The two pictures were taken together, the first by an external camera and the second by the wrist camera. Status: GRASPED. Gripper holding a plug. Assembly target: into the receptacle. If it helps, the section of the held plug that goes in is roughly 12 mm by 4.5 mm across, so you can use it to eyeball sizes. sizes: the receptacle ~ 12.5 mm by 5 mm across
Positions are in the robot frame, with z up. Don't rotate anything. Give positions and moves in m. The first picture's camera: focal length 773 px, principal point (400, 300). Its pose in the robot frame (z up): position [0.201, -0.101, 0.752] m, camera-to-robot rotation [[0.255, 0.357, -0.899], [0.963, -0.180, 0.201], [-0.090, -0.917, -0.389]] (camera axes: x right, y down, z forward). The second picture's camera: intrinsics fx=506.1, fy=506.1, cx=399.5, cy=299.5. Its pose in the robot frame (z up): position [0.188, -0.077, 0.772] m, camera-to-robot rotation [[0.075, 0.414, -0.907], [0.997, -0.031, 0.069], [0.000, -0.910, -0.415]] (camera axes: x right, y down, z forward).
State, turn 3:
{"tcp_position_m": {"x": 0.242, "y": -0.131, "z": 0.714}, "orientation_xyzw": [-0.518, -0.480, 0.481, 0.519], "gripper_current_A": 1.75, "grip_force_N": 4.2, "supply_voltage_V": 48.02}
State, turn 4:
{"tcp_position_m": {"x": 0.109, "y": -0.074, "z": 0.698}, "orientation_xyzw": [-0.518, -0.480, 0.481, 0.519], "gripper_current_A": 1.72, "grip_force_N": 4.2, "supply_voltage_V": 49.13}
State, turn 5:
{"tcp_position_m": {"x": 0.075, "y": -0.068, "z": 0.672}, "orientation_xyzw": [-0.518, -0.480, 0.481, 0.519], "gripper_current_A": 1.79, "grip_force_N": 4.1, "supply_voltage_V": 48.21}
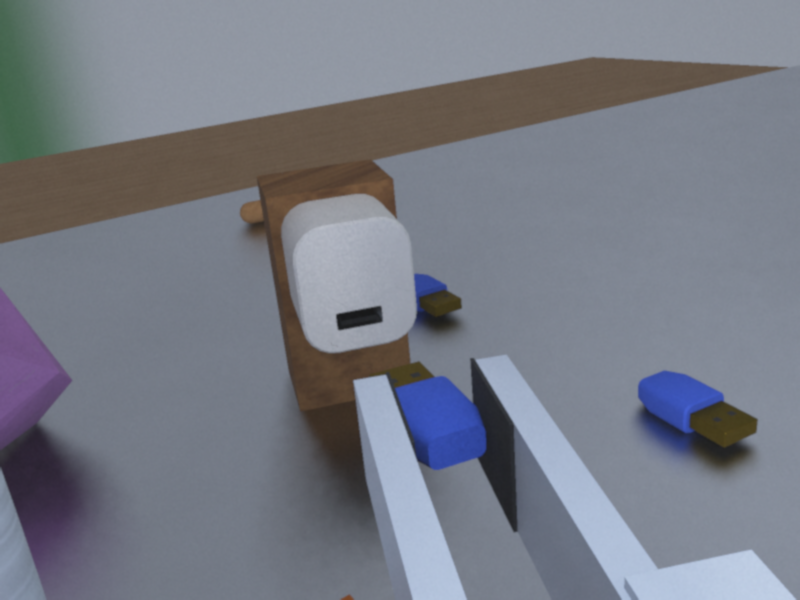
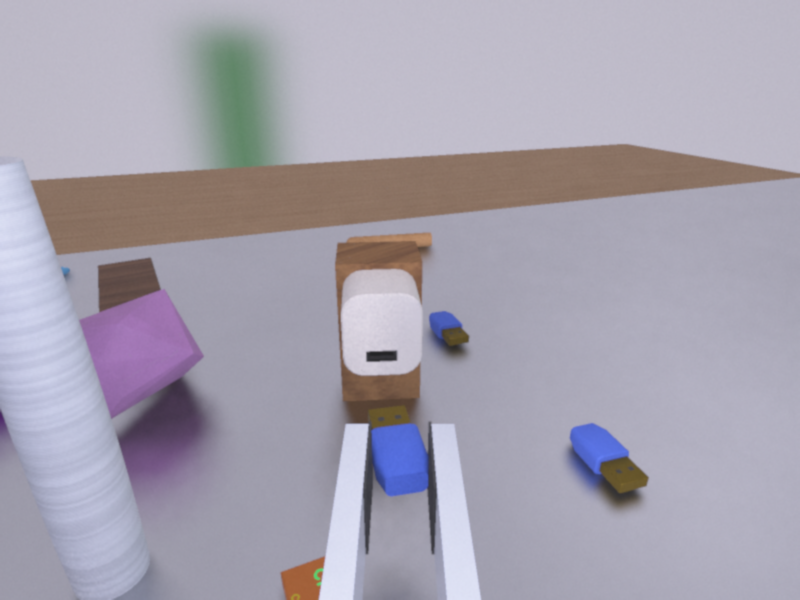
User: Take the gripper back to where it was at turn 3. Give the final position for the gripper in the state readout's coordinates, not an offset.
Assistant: {"x": 0.242, "y": -0.131, "z": 0.714}
